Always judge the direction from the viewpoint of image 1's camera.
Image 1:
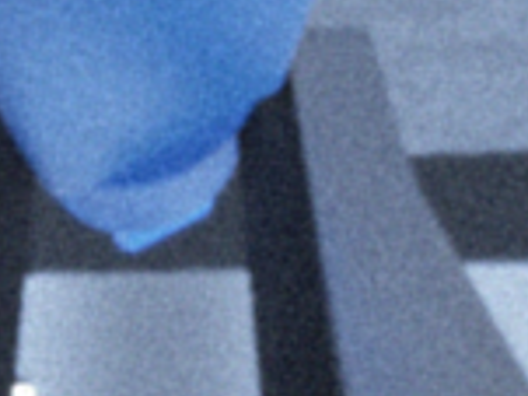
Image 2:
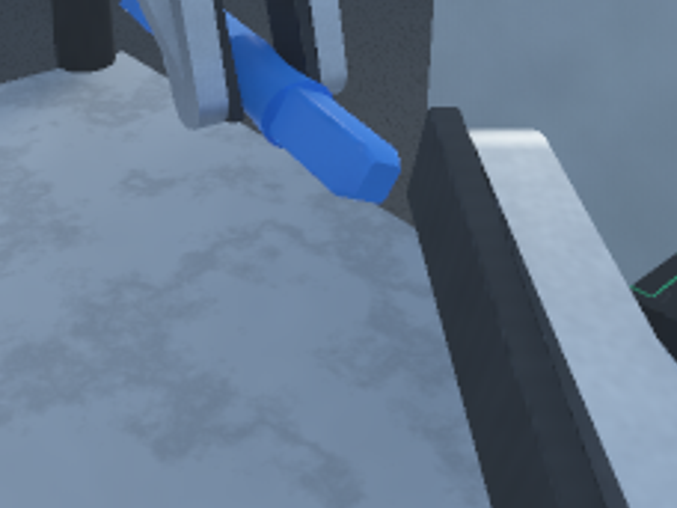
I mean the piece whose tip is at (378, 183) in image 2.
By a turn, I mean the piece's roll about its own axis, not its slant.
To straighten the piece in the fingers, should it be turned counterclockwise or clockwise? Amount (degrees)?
clockwise, 27°
